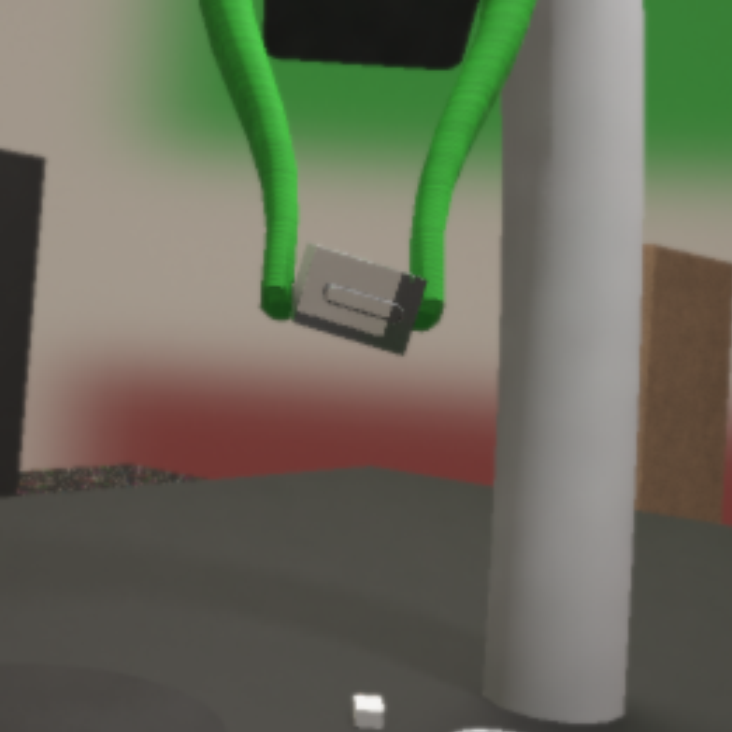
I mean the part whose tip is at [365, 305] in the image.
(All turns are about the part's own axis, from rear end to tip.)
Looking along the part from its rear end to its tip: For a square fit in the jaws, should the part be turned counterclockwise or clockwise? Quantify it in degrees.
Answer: clockwise, 12.6°
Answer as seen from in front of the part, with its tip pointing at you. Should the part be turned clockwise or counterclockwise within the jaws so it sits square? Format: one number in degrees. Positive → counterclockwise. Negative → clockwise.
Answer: +12.6
